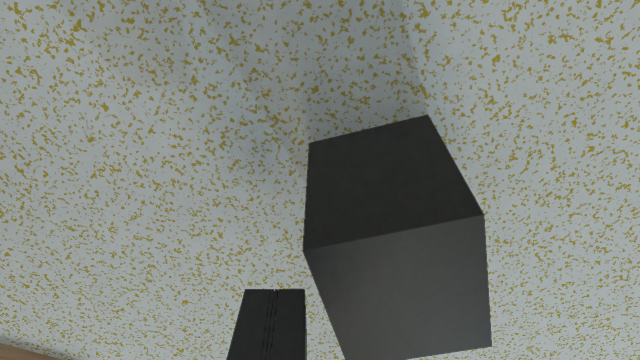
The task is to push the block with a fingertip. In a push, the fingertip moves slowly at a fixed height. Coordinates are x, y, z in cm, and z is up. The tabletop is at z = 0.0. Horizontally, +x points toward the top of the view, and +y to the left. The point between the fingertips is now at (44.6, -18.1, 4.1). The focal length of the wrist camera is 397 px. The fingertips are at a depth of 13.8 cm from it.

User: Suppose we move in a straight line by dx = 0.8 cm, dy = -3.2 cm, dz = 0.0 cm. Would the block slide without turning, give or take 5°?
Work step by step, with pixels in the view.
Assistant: The push goes from (276, 310) to (371, 295).
In the view, it goes mostly right.
The center of mass is at (390, 233). Projected to the push's height, it's at (396, 257).
The push's line passes below the center of mass.
Pushing right, below the center of mass, turns it counterclockwise.
Answer: No.

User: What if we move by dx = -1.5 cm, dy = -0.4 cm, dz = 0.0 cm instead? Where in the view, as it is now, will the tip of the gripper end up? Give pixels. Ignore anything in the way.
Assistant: (288, 338)

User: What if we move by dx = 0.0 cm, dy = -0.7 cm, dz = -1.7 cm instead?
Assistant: (298, 274)
